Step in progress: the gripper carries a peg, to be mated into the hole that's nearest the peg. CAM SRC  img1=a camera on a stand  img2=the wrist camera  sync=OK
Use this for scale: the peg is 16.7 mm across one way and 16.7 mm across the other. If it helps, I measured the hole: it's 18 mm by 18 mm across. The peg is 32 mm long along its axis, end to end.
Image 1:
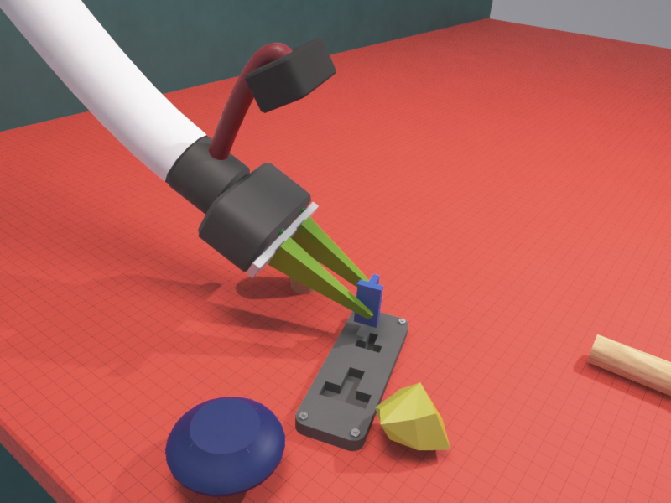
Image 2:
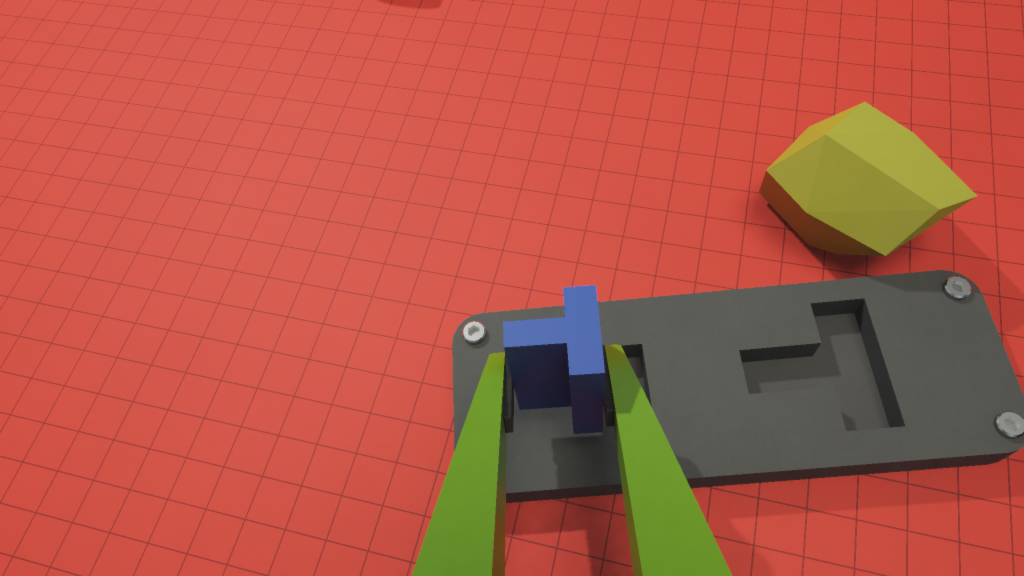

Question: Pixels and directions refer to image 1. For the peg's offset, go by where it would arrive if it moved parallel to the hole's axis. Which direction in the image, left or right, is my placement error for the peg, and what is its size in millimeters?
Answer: Left, 3.4 mm
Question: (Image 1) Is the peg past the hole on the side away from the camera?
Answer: Yes
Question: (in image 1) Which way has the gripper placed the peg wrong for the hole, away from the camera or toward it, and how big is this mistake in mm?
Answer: Away from the camera, 12.1 mm.
